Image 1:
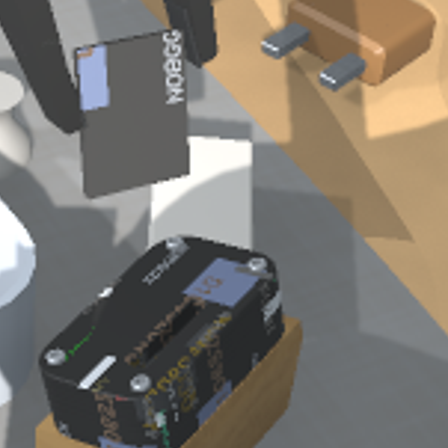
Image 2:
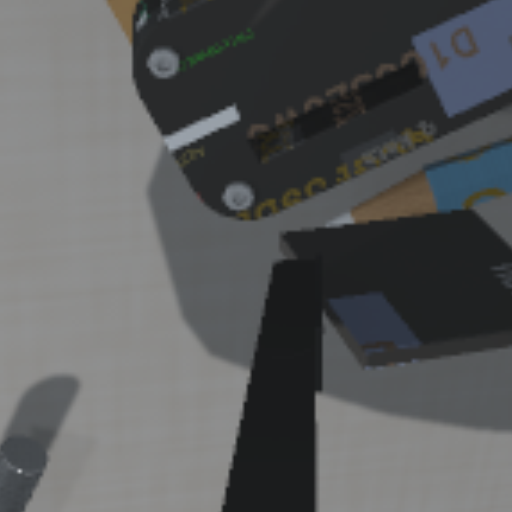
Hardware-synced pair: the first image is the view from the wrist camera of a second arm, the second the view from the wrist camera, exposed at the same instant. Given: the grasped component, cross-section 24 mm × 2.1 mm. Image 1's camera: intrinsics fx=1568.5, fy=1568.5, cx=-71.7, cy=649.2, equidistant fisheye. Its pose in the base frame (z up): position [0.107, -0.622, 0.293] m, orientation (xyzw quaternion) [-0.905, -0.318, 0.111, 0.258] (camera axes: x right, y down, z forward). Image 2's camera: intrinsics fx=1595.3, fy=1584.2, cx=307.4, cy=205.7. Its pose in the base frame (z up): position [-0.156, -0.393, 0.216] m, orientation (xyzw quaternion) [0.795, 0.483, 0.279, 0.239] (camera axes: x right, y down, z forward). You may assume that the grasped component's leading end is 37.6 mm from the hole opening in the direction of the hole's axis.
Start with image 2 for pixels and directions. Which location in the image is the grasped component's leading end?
(376, 227)
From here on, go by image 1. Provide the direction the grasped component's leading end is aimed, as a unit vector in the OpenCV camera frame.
[0.11, 0.78, 0.62]
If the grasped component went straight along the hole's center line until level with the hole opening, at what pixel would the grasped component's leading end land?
(167, 329)
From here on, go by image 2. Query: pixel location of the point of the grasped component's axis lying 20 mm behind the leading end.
(435, 296)
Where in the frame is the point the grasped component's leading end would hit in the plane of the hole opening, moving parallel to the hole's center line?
(339, 105)
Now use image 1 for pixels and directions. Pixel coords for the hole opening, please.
(168, 332)
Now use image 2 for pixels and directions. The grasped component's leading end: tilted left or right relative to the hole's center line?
left
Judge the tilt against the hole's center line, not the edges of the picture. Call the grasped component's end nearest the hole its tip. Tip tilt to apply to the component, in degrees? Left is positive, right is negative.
-12°
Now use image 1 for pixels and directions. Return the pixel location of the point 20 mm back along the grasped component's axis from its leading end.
(132, 95)
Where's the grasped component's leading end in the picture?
(138, 185)
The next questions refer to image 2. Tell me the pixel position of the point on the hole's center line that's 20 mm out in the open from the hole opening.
(355, 172)
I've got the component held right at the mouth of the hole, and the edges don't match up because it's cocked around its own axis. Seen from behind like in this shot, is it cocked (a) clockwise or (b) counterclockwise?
a
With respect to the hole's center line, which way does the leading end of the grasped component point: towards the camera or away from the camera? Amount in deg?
1 degree away
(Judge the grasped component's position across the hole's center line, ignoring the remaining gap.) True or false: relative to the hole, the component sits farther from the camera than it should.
False
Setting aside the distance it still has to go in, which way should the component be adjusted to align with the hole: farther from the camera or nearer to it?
Farther
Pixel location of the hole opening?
(337, 112)
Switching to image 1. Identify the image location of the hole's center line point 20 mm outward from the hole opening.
(153, 257)
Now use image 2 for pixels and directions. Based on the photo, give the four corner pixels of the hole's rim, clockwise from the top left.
(249, 140), (415, 62), (425, 84), (261, 161)
